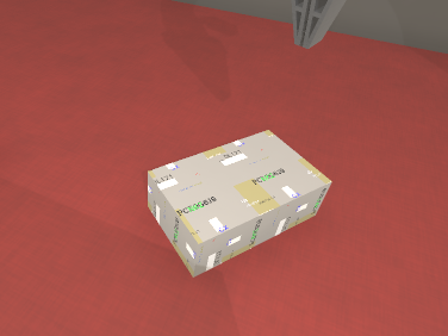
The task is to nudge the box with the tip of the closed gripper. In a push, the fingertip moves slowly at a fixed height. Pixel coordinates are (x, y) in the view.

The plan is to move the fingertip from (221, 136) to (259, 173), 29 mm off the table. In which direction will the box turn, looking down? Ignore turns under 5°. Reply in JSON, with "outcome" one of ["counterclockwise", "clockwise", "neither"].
{"outcome": "clockwise"}
